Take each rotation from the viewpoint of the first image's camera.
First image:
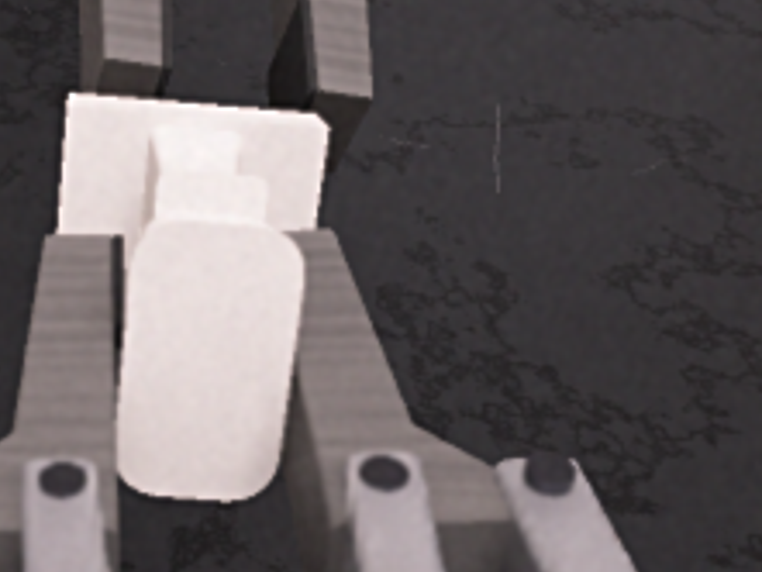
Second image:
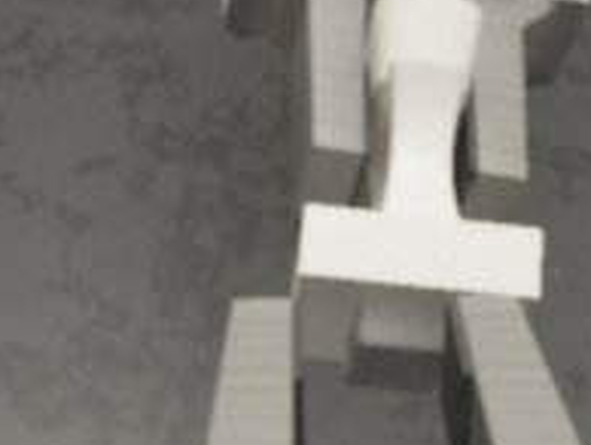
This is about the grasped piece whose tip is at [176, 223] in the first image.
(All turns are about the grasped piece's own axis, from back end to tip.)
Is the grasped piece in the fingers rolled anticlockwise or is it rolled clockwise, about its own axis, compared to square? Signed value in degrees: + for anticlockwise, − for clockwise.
-6.1
